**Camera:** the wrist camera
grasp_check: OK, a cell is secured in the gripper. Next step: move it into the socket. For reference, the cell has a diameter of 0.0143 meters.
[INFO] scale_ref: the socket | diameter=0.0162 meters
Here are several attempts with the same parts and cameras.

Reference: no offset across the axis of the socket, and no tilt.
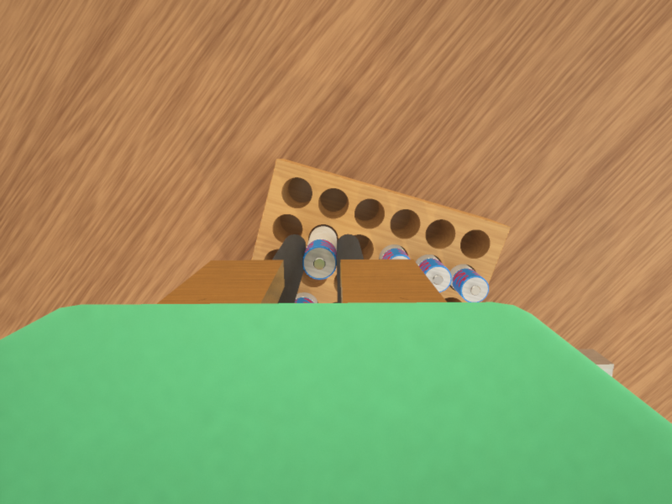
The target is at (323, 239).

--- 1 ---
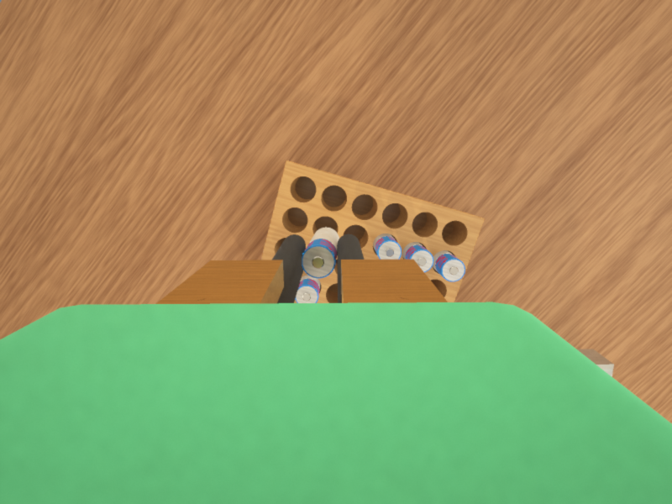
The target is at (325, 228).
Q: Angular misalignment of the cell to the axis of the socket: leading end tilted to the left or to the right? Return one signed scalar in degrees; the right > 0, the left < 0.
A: 2
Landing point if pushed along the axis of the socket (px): (327, 229)

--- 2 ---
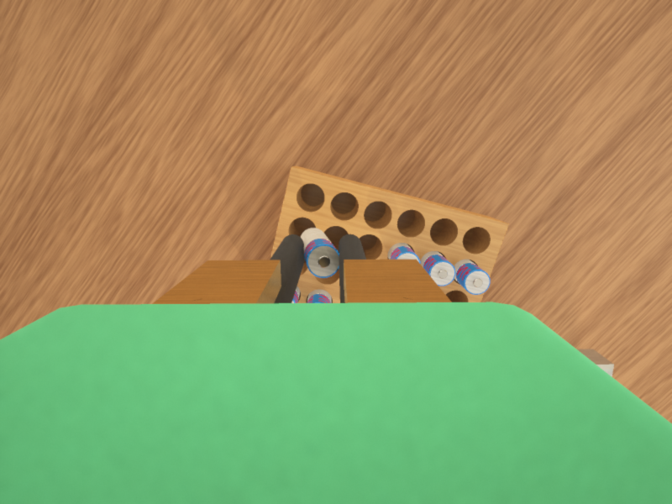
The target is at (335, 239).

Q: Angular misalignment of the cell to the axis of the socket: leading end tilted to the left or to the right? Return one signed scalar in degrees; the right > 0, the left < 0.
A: -8
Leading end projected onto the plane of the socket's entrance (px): (314, 234)

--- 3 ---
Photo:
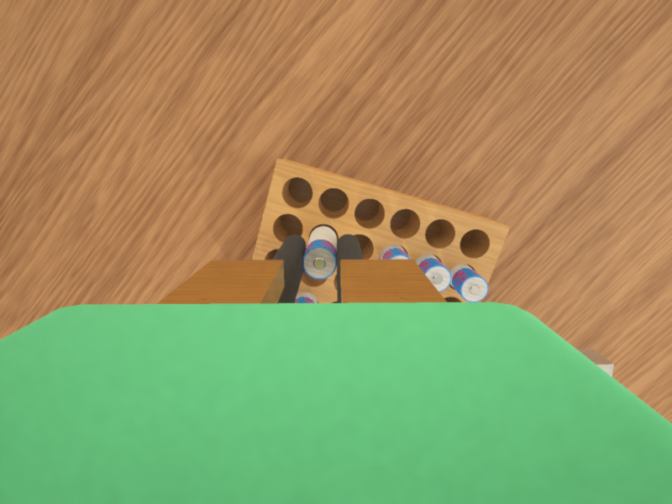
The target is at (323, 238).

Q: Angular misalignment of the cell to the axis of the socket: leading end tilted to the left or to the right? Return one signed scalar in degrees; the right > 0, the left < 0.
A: 0
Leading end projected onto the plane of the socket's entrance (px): (323, 238)

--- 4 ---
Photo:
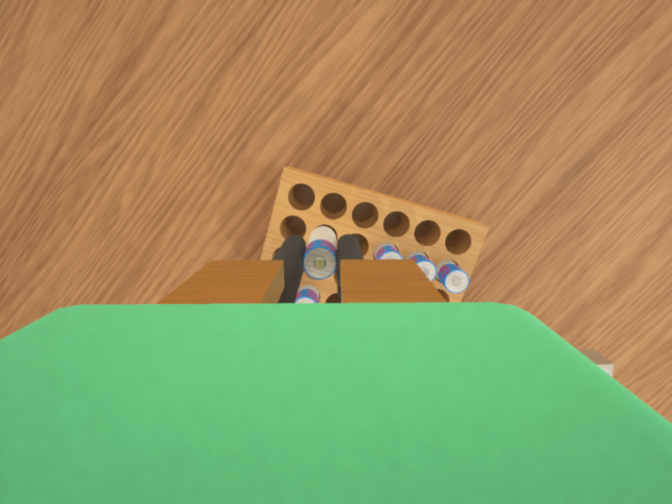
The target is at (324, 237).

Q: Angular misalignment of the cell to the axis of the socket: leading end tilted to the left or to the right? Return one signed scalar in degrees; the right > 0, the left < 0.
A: 0
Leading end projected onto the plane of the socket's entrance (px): (324, 230)

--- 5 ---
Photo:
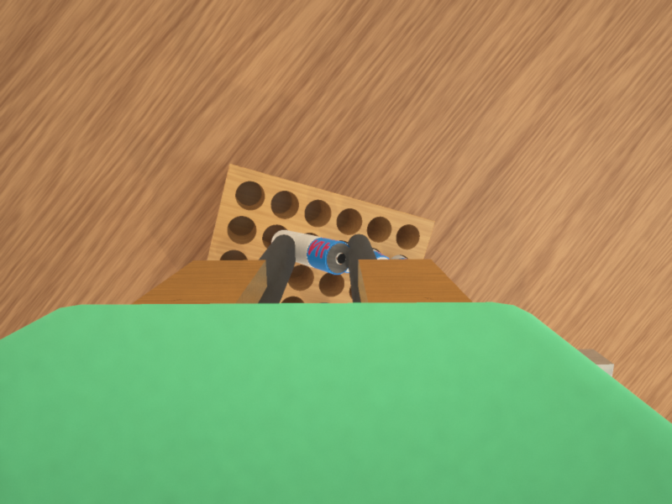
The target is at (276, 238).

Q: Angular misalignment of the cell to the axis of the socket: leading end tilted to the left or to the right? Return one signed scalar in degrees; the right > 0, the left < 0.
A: -22
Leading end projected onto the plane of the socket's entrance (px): (278, 236)

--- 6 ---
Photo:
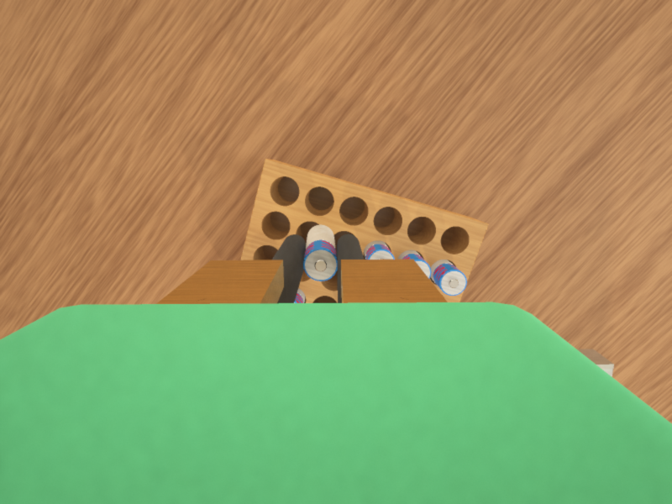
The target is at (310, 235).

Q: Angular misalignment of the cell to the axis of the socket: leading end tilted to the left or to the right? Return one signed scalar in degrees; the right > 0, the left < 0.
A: -2
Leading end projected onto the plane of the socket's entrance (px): (321, 234)
